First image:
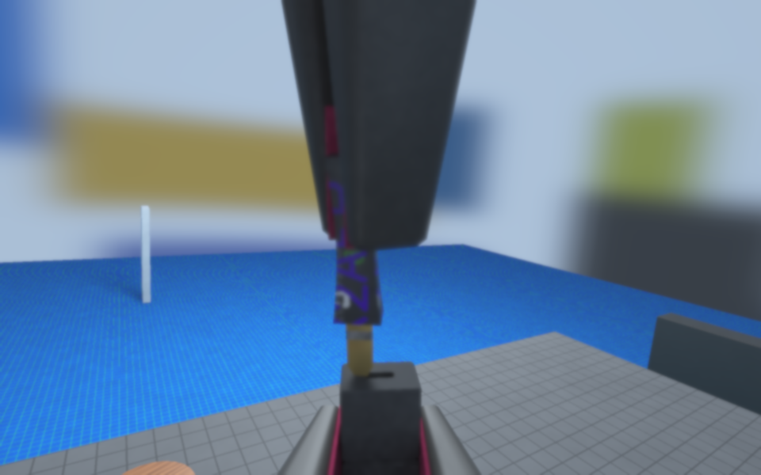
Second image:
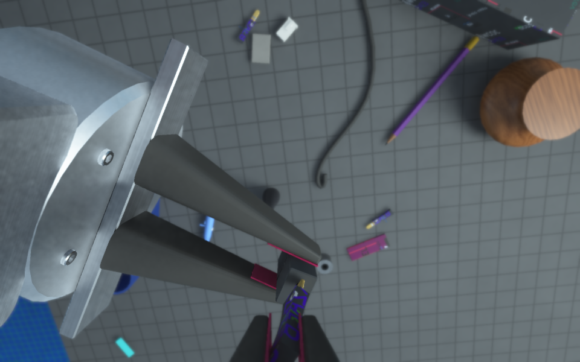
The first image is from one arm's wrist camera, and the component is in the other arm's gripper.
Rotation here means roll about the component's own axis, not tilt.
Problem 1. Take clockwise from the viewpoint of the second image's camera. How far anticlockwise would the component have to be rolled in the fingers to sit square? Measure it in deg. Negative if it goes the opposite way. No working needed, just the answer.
31.1

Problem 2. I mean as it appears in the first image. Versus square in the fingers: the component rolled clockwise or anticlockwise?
clockwise

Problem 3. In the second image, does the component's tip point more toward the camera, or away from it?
away
